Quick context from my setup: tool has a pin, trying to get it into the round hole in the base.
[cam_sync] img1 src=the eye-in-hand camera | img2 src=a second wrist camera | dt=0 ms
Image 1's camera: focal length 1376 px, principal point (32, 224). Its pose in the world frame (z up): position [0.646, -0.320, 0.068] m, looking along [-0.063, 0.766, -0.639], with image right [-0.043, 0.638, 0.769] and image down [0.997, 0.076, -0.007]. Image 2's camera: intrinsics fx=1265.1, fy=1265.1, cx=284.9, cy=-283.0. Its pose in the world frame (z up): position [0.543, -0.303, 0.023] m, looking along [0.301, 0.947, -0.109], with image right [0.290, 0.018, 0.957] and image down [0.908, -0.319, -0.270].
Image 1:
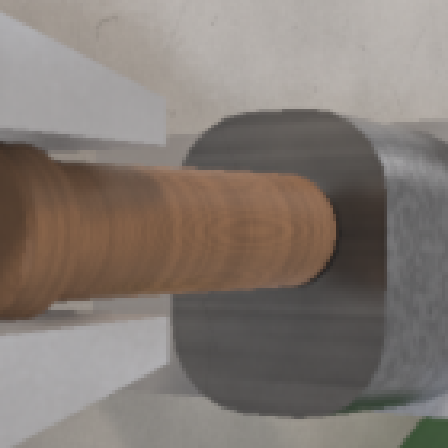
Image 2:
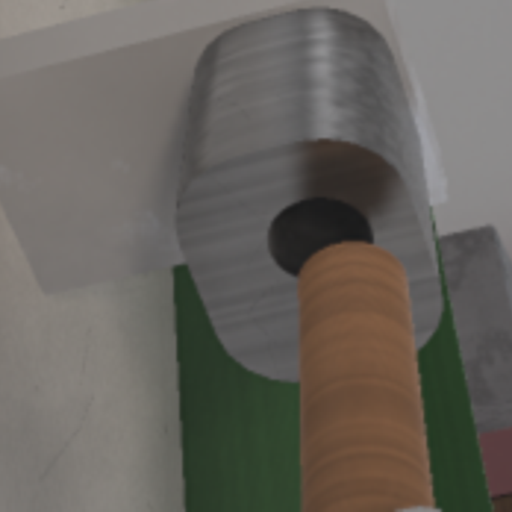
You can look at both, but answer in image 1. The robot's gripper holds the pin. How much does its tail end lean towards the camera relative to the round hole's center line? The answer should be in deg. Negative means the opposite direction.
0

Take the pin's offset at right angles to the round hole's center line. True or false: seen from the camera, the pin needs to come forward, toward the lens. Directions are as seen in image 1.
False

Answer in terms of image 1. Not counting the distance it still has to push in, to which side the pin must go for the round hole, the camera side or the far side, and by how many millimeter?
To the far side, 3 mm.

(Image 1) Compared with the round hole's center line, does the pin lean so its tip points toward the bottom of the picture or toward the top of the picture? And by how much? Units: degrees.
Up, 2 degrees

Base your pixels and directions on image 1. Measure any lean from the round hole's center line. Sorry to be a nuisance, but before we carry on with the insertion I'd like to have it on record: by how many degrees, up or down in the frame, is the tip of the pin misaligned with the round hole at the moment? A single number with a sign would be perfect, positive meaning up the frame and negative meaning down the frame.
+2°
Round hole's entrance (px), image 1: (290, 233)
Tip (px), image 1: (284, 230)
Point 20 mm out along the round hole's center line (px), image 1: (185, 225)
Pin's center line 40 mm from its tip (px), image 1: (28, 231)
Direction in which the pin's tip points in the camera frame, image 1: [0.64, 0.00, 0.77]
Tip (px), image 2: (352, 284)
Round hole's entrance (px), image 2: (320, 240)
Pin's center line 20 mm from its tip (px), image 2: (364, 465)
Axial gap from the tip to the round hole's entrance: 7 mm
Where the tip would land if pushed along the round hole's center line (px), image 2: (349, 233)
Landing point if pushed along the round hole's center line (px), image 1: (318, 233)

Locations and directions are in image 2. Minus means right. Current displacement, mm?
-3 mm

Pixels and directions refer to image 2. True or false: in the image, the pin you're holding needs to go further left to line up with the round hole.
True
